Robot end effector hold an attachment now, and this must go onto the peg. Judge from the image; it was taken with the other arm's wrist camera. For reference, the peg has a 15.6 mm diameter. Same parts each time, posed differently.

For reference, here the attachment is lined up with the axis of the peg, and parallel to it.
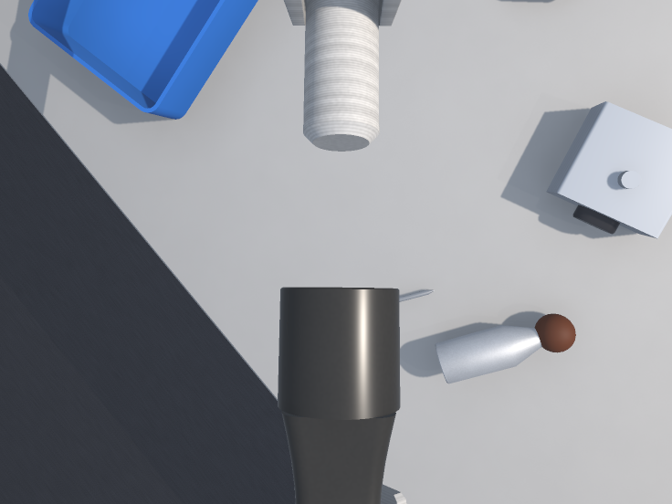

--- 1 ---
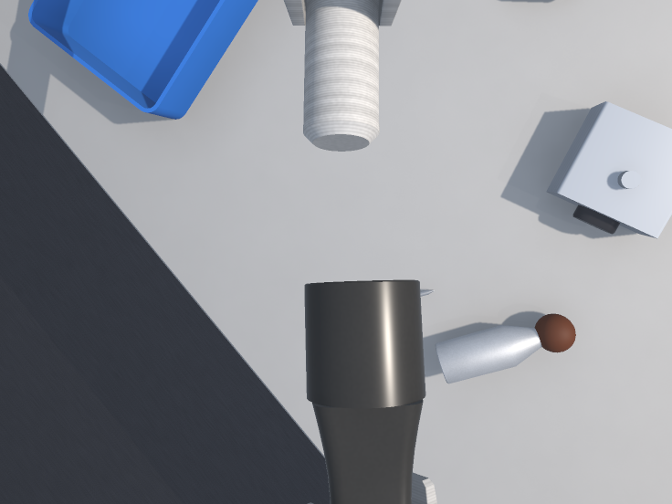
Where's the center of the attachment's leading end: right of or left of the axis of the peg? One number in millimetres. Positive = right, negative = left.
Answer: 4.3

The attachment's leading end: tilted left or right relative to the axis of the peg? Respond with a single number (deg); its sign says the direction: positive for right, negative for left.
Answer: -2.3

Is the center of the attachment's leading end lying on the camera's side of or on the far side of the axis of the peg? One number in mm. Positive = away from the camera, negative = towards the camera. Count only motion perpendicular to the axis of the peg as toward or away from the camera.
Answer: 3.0
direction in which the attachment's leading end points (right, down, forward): [-0.03, -0.99, 0.14]

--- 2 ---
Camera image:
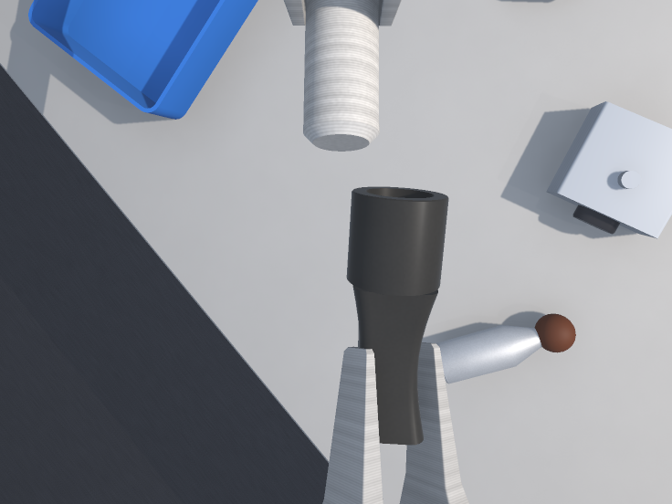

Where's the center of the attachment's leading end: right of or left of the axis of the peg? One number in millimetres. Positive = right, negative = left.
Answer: 13.0

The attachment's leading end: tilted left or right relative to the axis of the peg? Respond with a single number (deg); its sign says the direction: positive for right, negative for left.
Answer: 3.9

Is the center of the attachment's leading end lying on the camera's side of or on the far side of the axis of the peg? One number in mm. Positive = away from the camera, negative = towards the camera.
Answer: 20.2
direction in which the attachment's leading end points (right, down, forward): [0.05, -0.98, -0.20]

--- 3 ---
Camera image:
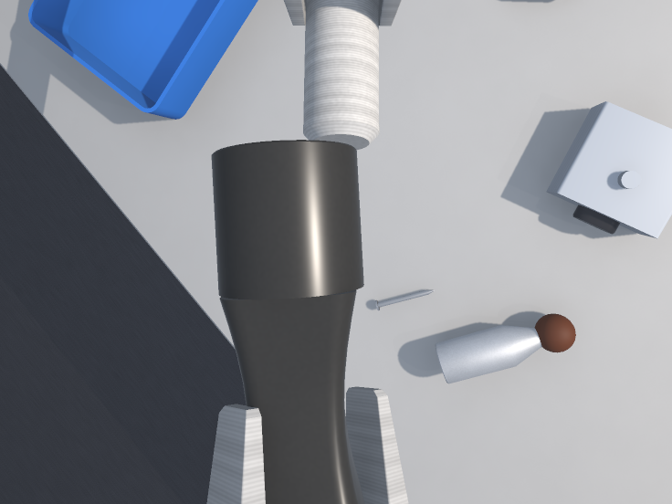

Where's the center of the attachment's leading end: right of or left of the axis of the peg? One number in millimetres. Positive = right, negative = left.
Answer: -10.1

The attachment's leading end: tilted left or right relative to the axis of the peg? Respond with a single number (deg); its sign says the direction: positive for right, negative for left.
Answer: -4.0

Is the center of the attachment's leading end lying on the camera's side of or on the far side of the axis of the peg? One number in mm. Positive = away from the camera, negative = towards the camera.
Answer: -19.7
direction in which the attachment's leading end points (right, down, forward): [-0.05, -1.00, 0.00]

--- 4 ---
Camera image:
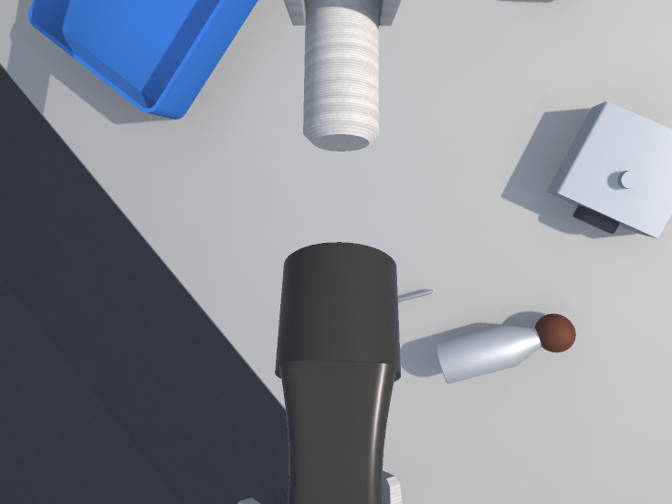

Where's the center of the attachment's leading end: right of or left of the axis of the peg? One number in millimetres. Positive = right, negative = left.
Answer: 0.0

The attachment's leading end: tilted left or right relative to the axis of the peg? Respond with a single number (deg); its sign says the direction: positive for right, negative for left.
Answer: 0.7

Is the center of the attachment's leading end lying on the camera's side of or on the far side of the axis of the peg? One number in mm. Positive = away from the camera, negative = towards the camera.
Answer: 4.6
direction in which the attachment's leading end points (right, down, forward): [0.02, -0.87, 0.49]

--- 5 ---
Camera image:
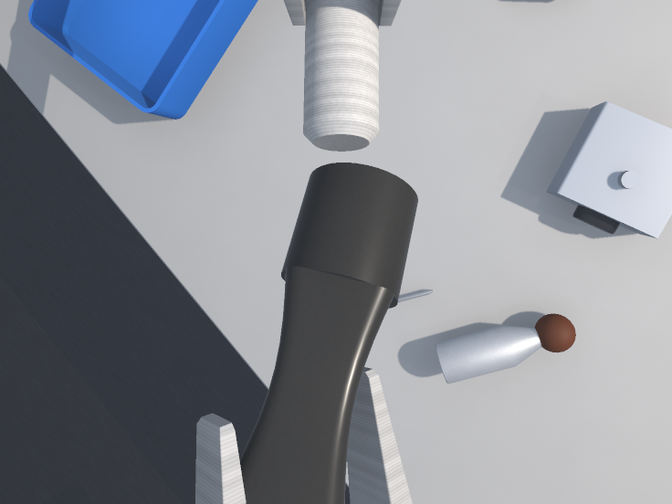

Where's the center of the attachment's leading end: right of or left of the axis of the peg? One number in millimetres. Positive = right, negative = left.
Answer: 4.7

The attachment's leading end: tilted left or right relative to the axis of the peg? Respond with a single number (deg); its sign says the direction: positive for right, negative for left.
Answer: 12.8

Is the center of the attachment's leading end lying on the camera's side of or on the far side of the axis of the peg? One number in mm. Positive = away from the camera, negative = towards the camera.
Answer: 4.1
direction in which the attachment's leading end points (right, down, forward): [0.24, -0.90, 0.36]

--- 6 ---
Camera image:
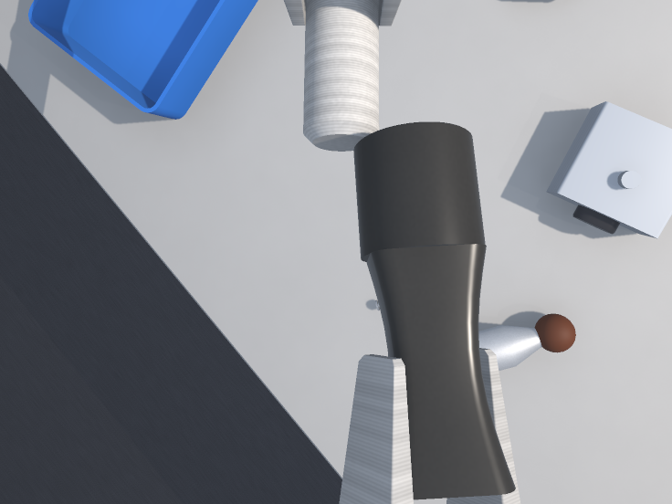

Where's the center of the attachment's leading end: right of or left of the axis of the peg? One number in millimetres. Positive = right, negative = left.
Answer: 14.2

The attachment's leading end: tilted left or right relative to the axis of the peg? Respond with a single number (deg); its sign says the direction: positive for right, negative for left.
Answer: -4.1

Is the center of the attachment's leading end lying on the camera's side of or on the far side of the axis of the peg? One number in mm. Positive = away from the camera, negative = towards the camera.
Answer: -1.8
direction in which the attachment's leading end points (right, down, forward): [-0.06, -0.98, 0.21]

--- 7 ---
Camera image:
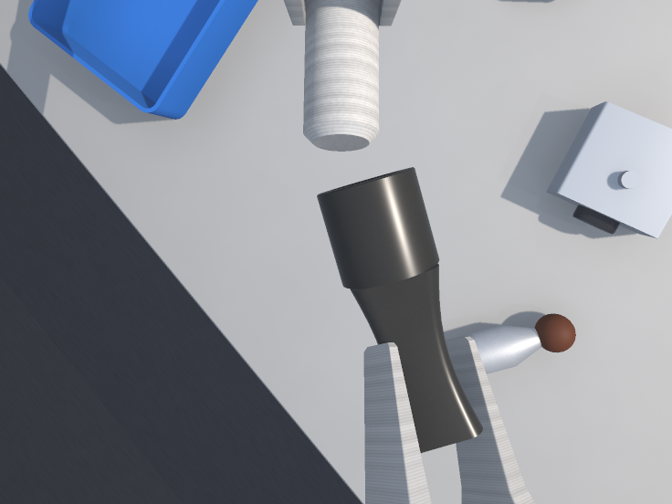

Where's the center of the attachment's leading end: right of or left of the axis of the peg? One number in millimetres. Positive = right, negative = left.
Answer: 5.2

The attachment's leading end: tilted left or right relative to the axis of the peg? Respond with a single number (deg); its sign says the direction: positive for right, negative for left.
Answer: -16.1

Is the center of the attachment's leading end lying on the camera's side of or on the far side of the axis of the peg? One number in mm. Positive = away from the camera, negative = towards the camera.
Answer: 13.4
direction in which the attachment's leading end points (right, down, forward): [-0.28, -0.96, -0.09]
